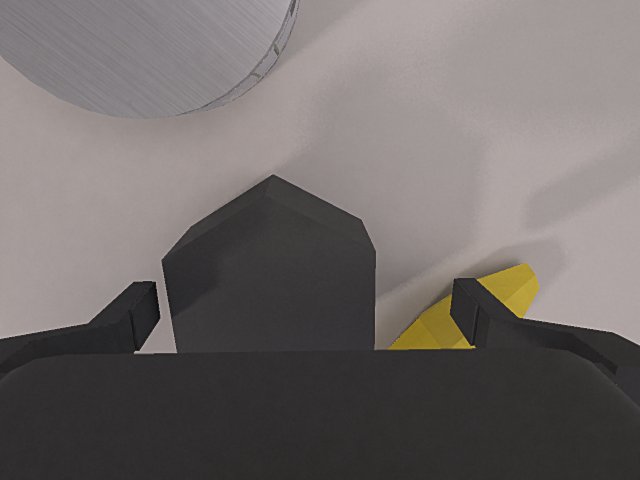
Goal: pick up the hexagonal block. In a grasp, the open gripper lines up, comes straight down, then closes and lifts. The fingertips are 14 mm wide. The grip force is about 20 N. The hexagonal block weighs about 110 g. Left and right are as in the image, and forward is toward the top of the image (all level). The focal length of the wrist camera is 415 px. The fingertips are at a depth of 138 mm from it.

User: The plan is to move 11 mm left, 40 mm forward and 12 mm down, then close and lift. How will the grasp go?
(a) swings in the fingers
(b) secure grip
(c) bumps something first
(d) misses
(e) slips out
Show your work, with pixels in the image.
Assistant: Open fingertips: (119, 170) and (417, 169)
Their height above the table: 14 mm
Way in: clear.
The fingers overlap it by 20 mm from their tips.
They meet a corner or a slope.
That's too steep for friction to hold.
Answer: e

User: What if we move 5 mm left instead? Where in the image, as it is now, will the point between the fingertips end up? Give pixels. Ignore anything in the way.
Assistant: (290, 298)

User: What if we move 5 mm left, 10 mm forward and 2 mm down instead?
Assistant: (291, 267)
